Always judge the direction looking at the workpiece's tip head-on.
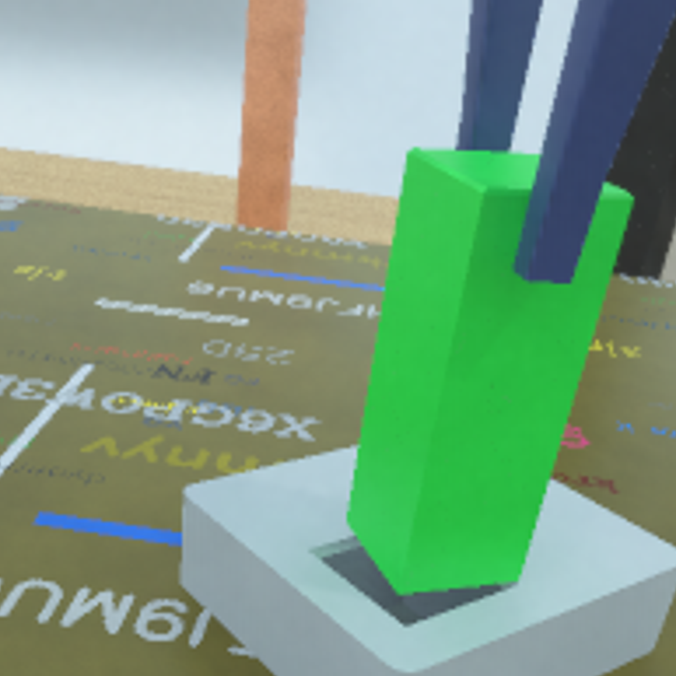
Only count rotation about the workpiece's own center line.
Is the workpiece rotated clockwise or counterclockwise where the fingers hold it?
Clockwise
